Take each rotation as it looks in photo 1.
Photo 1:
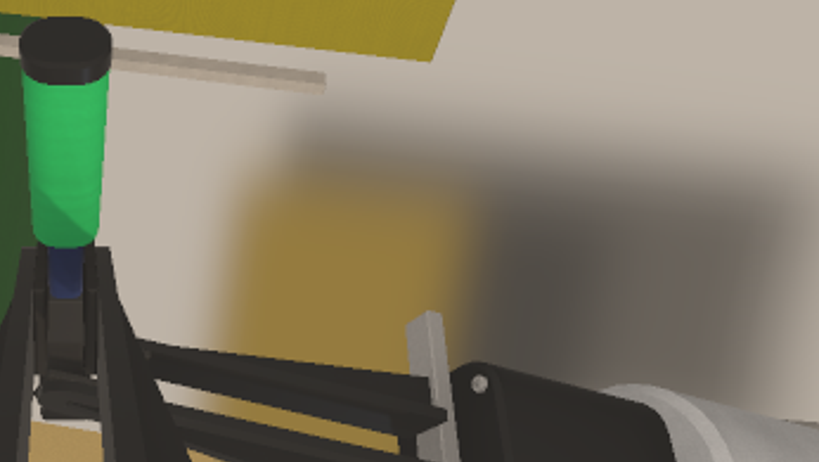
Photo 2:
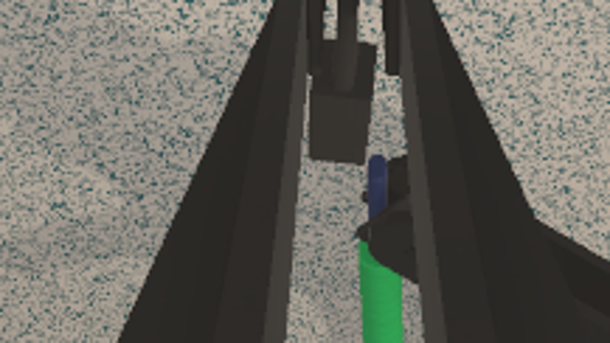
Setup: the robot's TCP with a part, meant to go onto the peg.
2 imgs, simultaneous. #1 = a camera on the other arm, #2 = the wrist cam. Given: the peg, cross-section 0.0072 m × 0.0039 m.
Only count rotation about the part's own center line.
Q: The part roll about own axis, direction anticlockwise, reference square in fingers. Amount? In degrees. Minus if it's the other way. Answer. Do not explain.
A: 6
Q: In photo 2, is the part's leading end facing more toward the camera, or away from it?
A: away
